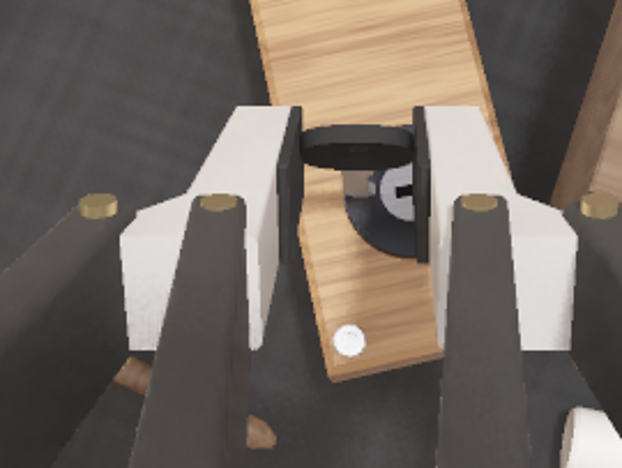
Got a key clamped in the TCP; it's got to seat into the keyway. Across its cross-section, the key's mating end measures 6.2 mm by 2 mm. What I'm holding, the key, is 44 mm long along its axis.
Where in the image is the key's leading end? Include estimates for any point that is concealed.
[361, 192]
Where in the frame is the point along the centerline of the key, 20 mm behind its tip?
[358, 168]
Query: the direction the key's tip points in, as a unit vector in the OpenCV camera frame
[0.00, 0.25, 0.97]
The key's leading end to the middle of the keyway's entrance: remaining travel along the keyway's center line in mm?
Can't tell exactly when looking along the axis: roughly 0 to 16 mm. A look from the side would help.
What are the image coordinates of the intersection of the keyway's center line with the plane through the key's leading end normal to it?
[411, 189]
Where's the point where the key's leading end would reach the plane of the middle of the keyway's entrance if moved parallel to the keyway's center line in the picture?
[361, 192]
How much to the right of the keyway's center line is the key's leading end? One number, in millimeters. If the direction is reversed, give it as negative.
-10
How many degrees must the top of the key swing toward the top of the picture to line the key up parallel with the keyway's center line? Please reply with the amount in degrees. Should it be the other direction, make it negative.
0
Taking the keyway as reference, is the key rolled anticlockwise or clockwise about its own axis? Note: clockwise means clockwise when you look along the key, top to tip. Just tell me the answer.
Clockwise
